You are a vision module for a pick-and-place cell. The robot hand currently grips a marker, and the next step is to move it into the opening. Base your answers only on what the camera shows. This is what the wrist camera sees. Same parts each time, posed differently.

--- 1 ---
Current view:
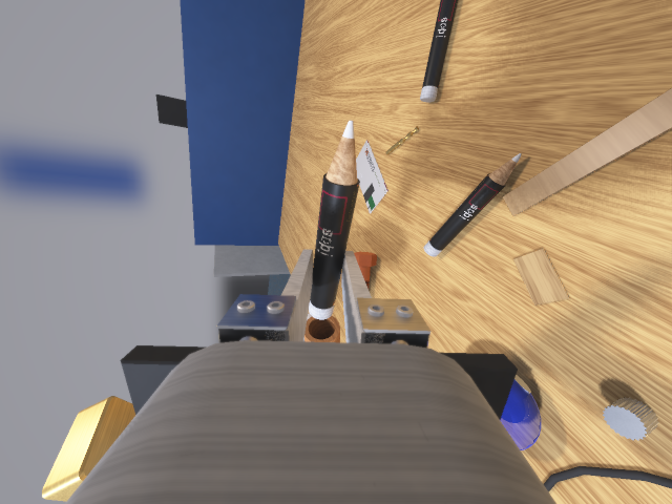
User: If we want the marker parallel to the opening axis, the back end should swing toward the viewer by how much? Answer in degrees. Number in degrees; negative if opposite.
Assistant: -3.2

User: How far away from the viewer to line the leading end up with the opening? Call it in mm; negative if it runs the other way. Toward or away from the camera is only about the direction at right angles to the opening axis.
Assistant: -1.7

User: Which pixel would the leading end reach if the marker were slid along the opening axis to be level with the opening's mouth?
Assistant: (321, 325)

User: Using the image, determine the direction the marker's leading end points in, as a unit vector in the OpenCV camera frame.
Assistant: [-0.14, 0.79, 0.60]

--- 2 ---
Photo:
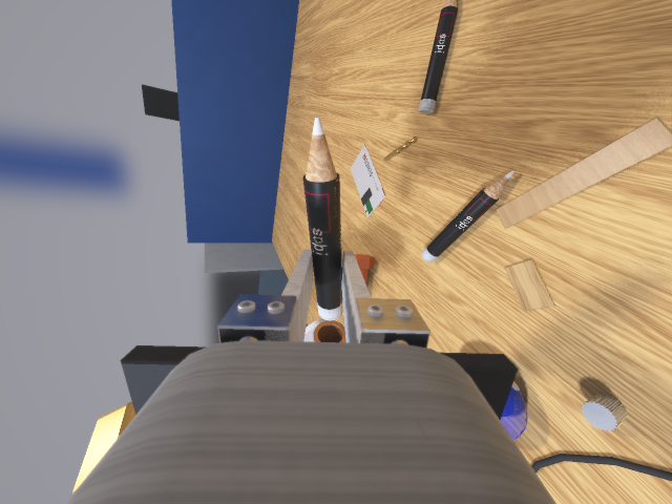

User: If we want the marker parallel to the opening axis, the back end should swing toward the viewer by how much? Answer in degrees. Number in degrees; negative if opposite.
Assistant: +0.1

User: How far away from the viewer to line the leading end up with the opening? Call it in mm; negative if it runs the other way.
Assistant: +3.3

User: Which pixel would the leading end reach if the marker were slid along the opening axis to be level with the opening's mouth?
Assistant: (330, 338)

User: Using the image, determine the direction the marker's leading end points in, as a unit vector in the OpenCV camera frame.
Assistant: [0.03, 0.81, 0.59]

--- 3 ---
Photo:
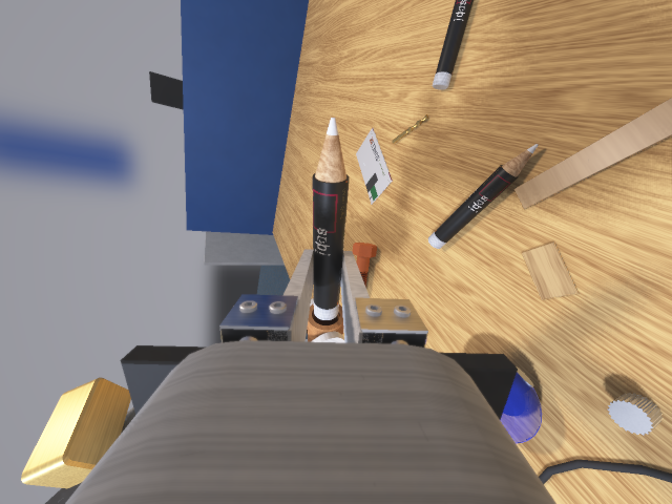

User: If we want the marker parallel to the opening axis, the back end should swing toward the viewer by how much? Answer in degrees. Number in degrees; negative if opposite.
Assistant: 0.0

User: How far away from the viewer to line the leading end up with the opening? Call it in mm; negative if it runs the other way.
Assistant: 0.0

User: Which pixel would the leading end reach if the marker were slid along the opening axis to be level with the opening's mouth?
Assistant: (326, 313)

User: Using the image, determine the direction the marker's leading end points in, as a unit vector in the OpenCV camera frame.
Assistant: [-0.05, 0.80, 0.59]

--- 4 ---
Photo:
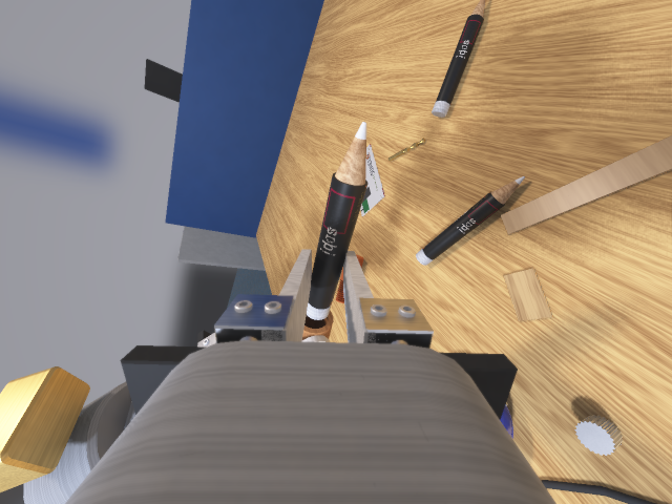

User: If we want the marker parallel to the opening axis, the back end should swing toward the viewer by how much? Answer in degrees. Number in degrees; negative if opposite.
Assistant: -2.2

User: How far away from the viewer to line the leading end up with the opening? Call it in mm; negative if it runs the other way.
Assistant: -2.8

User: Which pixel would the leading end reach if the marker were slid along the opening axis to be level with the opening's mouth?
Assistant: (316, 314)

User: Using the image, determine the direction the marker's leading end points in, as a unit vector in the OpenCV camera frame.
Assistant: [-0.21, 0.79, 0.57]

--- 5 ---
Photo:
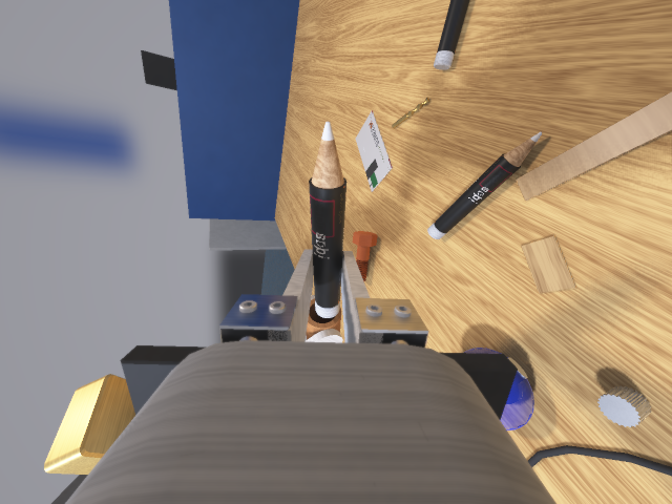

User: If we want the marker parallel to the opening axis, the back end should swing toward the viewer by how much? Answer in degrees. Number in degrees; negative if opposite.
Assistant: 0.0

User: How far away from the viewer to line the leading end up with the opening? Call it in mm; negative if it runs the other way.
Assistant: +0.2

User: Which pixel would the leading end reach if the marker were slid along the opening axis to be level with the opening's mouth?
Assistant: (327, 311)

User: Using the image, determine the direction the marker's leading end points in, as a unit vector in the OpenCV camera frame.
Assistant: [-0.02, 0.76, 0.65]
